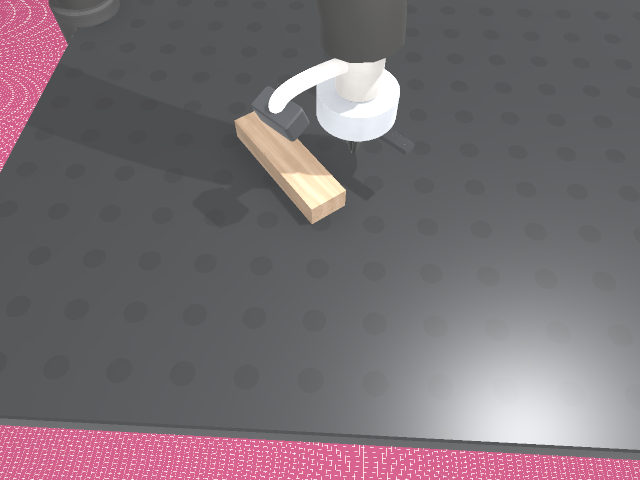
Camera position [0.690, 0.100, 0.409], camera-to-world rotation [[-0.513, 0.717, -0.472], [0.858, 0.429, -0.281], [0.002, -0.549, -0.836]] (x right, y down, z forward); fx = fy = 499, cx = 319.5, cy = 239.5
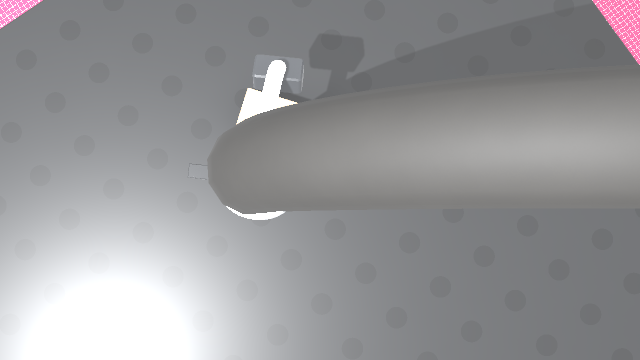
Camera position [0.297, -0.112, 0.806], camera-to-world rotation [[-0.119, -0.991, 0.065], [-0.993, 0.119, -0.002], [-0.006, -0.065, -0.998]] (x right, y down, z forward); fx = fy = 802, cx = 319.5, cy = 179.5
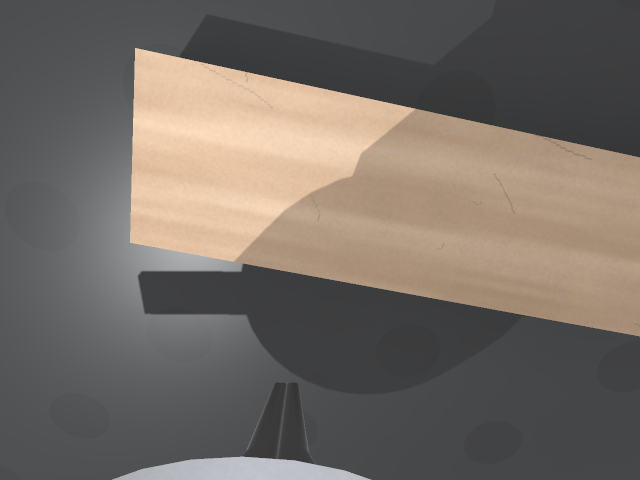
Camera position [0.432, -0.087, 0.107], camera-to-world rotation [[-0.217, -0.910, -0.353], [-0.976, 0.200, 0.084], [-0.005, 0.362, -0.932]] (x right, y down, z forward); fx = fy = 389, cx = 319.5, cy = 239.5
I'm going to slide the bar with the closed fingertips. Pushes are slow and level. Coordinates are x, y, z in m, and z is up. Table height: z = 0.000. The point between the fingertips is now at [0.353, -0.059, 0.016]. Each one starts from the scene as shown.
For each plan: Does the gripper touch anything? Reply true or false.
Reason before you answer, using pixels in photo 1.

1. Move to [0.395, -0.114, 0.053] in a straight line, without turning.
Path of the gripper's tip: [352, 151] to [286, 132]
Height above the table: 0.016 m to 0.053 m
Nothing is in the way.
Answer: false

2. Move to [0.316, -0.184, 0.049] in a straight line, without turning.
Path of the gripper's tip: [352, 151] to [272, 68]
Height above the table: 0.016 m to 0.049 m
Nothing is in the way.
Answer: false

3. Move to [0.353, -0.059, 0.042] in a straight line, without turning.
Path of the gripper's tip: [352, 151] to [354, 134]
Height above the table: 0.016 m to 0.042 m
Nothing is in the way.
Answer: false
